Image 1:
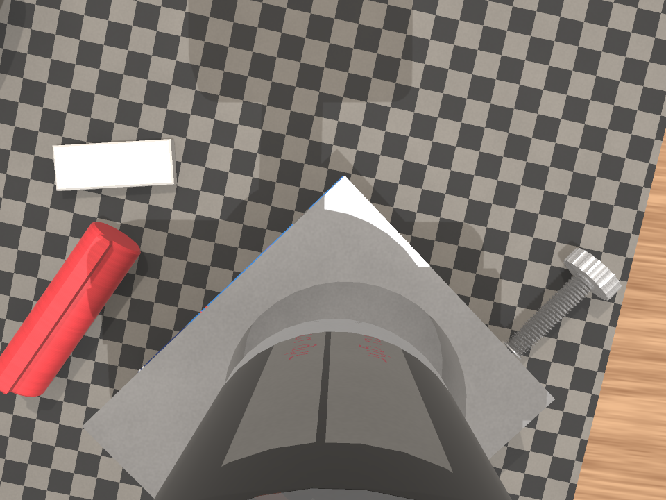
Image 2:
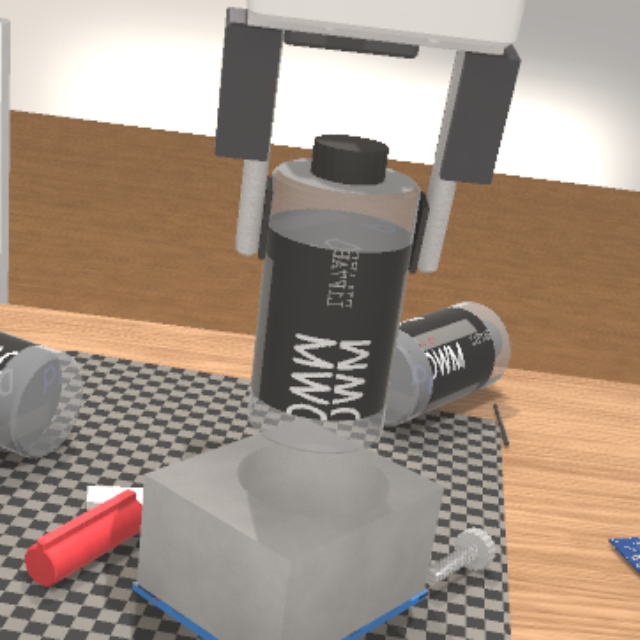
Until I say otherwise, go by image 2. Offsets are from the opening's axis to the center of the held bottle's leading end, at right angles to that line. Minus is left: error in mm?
-2.7 mm

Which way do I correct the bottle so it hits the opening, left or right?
right
